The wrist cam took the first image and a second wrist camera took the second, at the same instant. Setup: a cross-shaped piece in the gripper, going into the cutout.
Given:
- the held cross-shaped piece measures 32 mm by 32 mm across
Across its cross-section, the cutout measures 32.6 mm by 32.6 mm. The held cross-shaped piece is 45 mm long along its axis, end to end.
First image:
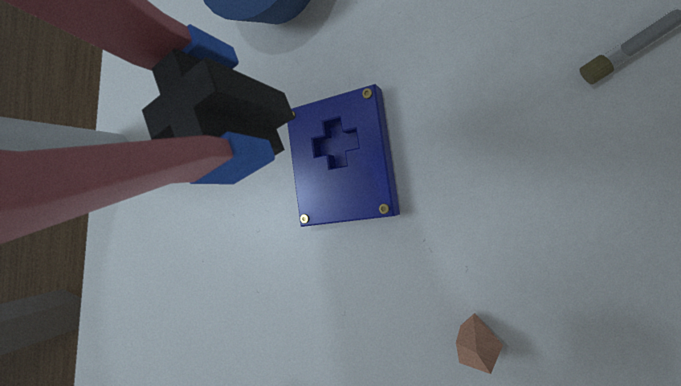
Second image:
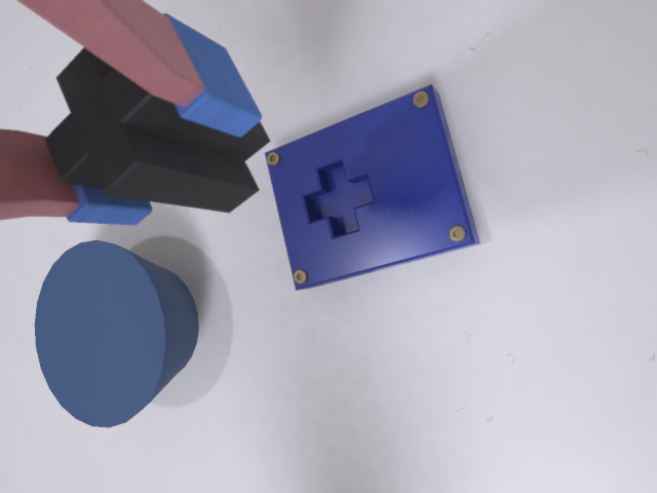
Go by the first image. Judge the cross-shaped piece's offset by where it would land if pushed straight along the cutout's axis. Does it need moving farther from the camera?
Yes.

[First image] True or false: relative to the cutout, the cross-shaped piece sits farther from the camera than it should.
False

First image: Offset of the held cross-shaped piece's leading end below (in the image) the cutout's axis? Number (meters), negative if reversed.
+0.0003

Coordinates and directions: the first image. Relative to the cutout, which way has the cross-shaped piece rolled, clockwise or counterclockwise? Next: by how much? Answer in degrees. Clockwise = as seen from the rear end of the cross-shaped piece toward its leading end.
counterclockwise, 16°

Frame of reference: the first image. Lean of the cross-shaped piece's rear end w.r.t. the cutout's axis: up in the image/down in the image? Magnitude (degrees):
0°
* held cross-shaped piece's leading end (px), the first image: [262, 123]
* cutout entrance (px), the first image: [334, 143]
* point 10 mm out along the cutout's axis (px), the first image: [327, 141]
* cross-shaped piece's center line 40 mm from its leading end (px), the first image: [188, 104]
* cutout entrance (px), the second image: [336, 198]
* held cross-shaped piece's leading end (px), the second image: [223, 156]
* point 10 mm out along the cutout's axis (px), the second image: [326, 196]
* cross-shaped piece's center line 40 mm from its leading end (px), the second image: [112, 122]
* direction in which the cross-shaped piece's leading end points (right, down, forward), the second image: [0.43, 0.03, 0.90]
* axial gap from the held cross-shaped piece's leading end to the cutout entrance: 0.0833 m
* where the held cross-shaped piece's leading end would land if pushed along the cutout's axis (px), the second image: [338, 189]
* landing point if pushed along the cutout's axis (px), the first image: [339, 144]

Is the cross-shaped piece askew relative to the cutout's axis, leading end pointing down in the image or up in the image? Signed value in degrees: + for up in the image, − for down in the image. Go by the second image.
-1

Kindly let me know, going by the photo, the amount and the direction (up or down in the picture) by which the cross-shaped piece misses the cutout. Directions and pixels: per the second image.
Up, 4.2 mm
